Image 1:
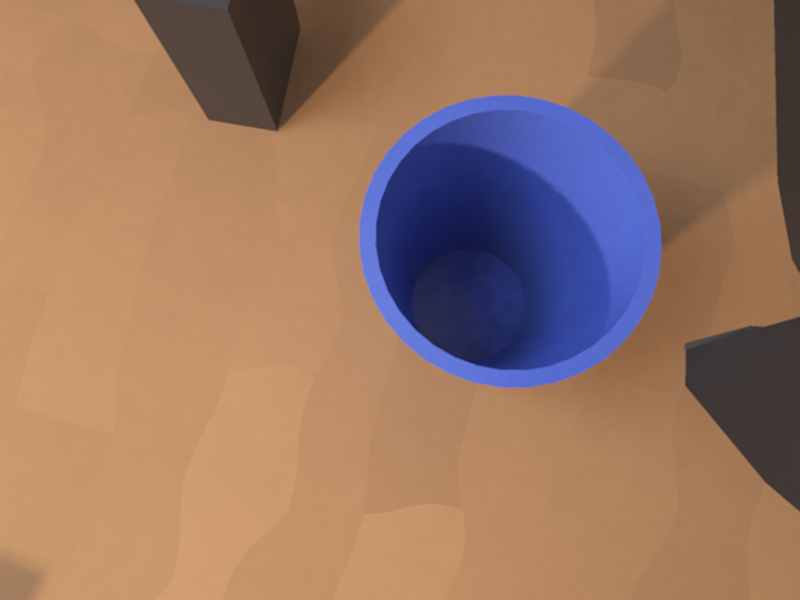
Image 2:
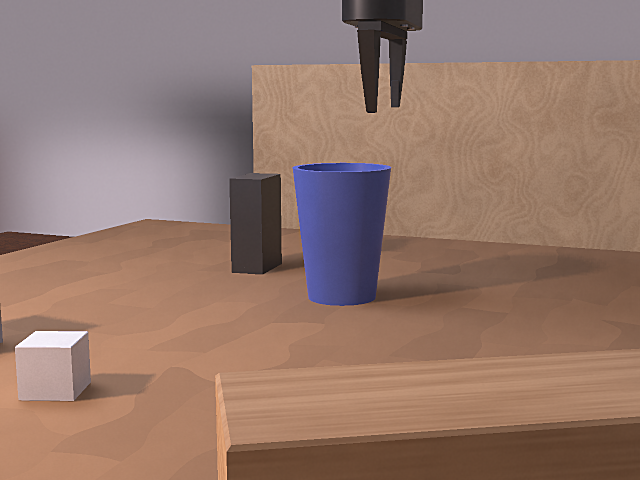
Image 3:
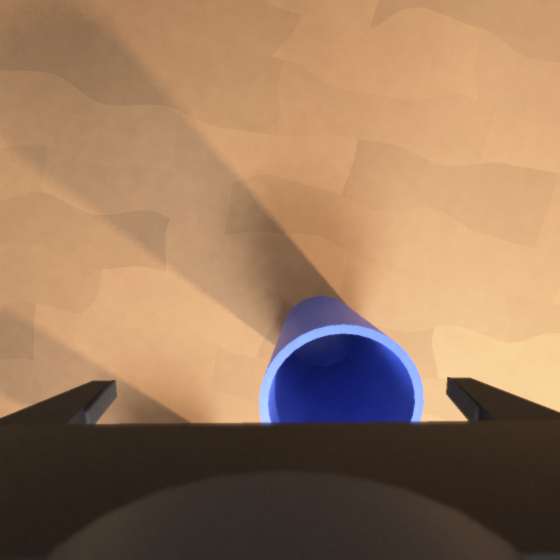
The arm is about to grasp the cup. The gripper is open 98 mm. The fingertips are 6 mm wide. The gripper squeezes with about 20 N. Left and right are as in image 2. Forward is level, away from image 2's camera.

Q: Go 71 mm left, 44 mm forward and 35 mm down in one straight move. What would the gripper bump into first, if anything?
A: Nothing
